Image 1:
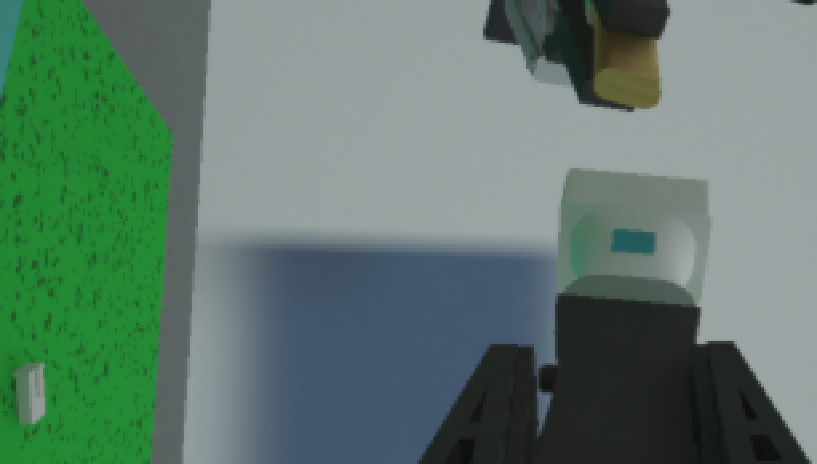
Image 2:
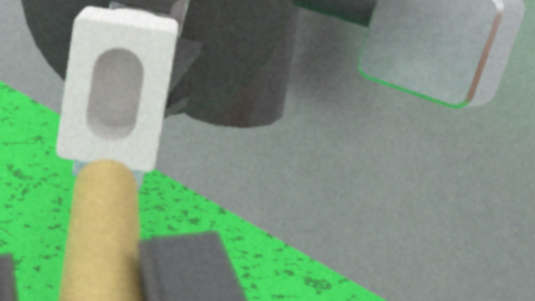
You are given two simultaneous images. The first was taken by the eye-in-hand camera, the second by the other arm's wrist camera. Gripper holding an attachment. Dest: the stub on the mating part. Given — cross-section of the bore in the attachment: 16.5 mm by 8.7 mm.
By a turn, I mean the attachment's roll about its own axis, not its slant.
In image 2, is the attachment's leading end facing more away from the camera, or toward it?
Toward

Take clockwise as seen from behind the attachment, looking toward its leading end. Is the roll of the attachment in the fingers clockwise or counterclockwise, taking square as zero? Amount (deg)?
Clockwise, 5°
